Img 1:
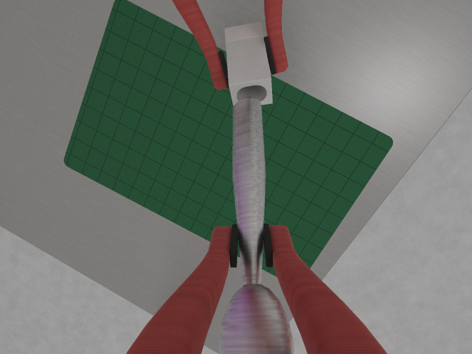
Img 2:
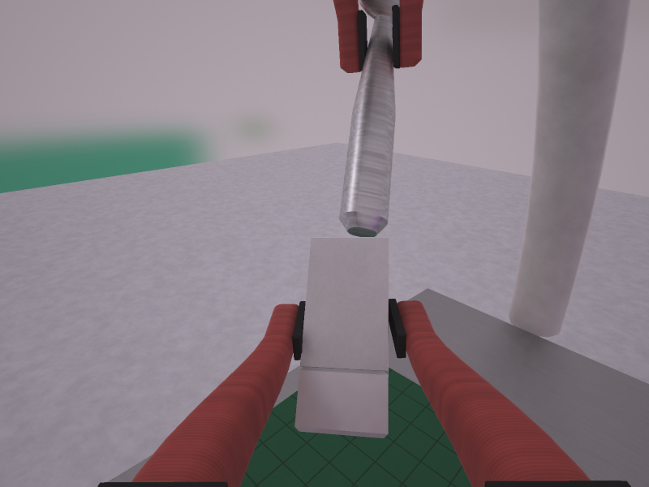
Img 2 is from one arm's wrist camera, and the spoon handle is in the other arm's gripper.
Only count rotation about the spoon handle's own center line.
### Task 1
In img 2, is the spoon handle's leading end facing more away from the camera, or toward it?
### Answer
toward
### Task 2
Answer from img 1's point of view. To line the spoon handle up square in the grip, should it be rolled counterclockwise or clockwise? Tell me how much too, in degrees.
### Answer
26.7 degrees clockwise
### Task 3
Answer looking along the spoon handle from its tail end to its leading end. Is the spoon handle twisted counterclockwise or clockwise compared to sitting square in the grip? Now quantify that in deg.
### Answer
26.7 degrees counterclockwise
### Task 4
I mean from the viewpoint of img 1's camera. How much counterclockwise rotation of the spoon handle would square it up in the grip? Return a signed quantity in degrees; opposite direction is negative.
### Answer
-26.7
